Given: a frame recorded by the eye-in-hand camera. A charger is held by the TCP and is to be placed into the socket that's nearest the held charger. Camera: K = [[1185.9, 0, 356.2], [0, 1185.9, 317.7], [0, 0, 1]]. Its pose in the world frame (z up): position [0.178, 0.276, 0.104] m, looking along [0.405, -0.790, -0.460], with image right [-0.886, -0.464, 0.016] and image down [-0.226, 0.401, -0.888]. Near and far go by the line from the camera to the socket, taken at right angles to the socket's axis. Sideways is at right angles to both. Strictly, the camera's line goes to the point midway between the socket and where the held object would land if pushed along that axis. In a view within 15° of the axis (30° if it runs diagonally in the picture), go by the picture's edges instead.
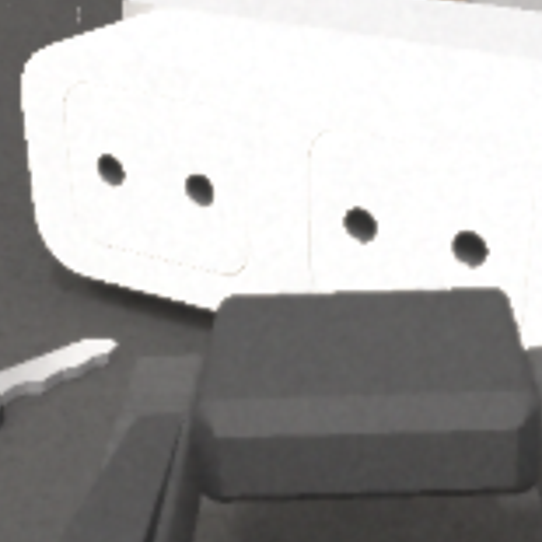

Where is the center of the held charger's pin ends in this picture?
(362, 279)
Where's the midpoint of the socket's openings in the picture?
(413, 237)
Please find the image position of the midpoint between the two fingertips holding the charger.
(366, 391)
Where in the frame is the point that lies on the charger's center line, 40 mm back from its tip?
(367, 421)
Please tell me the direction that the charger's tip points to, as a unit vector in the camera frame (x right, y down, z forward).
[-0.01, -0.44, 0.90]
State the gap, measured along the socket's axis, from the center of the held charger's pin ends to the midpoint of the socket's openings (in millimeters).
17.5 mm
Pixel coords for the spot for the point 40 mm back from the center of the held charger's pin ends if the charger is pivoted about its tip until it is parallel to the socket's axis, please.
(208, 405)
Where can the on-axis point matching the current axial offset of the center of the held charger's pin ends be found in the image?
(362, 278)
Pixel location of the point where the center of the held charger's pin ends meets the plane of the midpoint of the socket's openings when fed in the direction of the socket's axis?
(413, 237)
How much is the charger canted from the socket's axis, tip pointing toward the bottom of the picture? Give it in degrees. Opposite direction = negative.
-19
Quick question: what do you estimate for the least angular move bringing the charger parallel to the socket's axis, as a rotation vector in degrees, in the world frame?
[-1, 0, -28]
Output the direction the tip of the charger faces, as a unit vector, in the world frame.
[0.47, -0.88, -0.02]
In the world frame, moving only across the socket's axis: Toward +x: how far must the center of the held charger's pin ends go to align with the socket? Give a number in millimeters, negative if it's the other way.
0.0
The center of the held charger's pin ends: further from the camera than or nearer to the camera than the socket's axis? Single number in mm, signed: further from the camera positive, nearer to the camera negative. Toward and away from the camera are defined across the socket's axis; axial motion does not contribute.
0.1
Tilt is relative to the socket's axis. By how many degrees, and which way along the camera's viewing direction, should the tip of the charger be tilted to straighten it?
21° toward the camera
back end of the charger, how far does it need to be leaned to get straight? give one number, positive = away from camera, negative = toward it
+21°
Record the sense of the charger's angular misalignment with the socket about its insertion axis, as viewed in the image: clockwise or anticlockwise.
anticlockwise
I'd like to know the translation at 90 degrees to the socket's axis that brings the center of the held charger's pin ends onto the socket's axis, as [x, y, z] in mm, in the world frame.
[0.0, 0.0, 0.1]
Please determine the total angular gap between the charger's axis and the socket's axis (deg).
28 deg
